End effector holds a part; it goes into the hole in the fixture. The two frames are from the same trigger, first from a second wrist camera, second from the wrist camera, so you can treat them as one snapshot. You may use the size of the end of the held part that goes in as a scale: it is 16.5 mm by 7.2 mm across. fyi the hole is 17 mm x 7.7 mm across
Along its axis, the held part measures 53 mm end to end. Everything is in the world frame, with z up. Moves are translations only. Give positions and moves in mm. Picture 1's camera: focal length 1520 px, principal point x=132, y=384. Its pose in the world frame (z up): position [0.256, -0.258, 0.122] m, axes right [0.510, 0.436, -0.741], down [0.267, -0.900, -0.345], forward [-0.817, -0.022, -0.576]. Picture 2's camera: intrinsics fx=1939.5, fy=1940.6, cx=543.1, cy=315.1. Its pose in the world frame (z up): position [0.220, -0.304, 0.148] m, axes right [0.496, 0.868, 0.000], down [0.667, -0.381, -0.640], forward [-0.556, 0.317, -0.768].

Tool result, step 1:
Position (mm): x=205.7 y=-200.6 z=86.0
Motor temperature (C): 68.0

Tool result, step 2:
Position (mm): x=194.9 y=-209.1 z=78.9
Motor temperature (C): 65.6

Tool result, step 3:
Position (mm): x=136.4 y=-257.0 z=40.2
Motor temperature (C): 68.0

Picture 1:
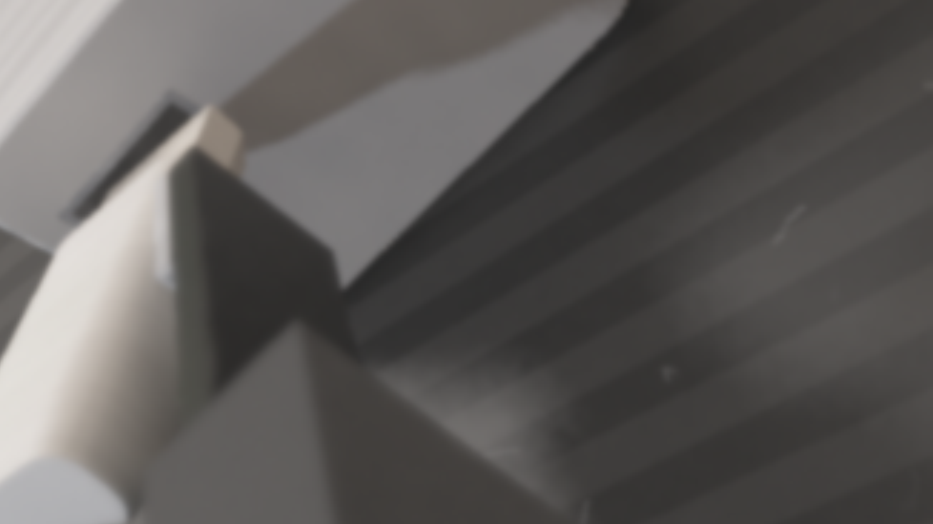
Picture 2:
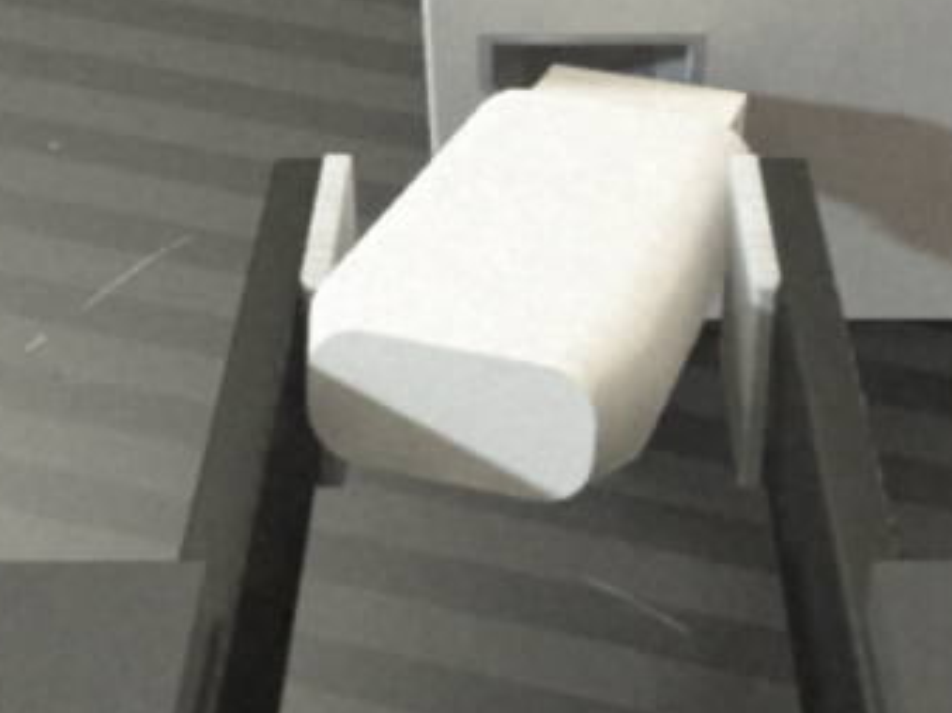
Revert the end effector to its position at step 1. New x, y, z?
x=205.7 y=-200.6 z=86.0

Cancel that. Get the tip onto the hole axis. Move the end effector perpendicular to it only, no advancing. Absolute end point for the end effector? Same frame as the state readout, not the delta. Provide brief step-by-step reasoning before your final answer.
Now at x=136.4 y=-257.0 z=40.2
Move by x=-2.3 y=-4.0 z=-0.1
x: 136.4 - 2.3 = 134.1
y: -257.0 - 4.0 = -261.0
z: 40.2 - 0.1 = 40.1
=> x=134.1 y=-261.0 z=40.1
